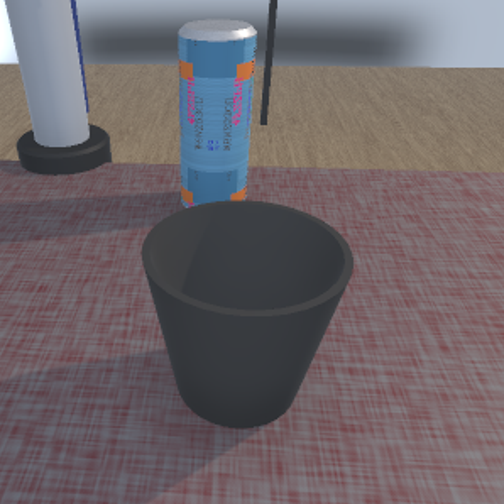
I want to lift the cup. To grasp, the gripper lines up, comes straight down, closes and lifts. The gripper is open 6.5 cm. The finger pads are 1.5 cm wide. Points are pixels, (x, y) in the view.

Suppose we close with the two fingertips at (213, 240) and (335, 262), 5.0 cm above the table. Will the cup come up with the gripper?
No.
